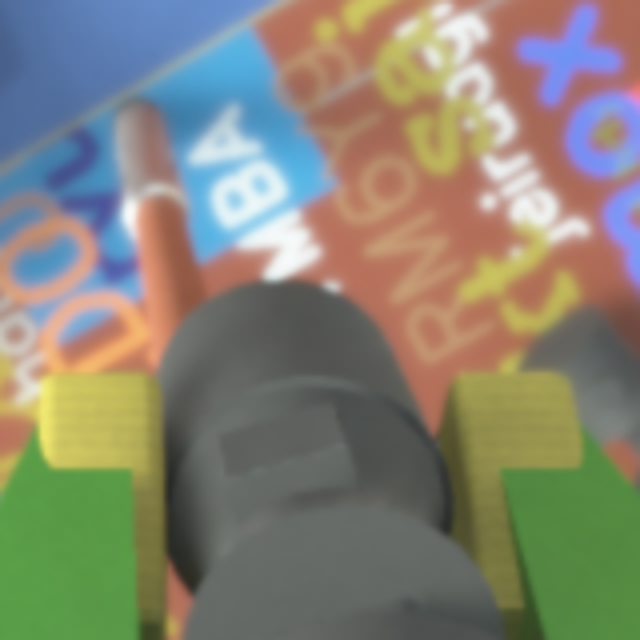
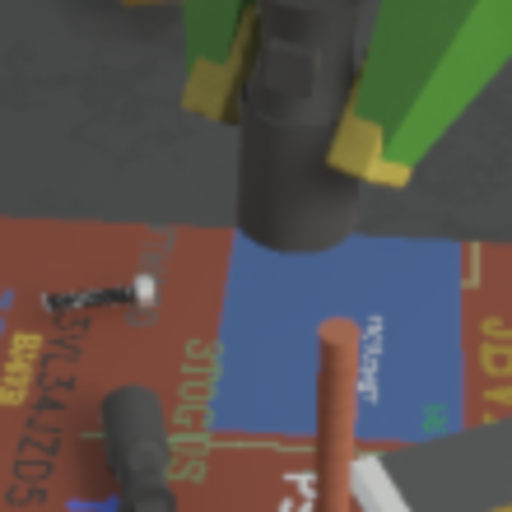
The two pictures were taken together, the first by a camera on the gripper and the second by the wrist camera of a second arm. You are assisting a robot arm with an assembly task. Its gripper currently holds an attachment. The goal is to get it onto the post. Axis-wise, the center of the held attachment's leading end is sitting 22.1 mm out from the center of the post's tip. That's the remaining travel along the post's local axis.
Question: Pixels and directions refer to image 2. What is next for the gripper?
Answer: Tilt the attachment's back end 2° to the left, pivoting on its leading end. Move the attachment 6.6 mm to the right and 3.5 mm further from the camera. Then push it straight on.
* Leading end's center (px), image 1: [276, 395]
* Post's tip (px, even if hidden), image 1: [196, 392]
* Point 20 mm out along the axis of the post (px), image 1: [215, 480]
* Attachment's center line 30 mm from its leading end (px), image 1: [328, 602]
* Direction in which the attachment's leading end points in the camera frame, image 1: [0.02, -0.34, 0.94]
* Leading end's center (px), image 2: [295, 220]
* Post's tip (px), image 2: [339, 330]
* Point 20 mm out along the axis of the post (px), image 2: [344, 218]
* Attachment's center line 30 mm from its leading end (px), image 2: [308, 20]
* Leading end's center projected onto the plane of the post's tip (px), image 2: [292, 345]
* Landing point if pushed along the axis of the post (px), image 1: [246, 310]

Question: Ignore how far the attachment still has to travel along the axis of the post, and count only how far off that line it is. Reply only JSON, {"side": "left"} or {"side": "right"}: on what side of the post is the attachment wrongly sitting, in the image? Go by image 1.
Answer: {"side": "right"}
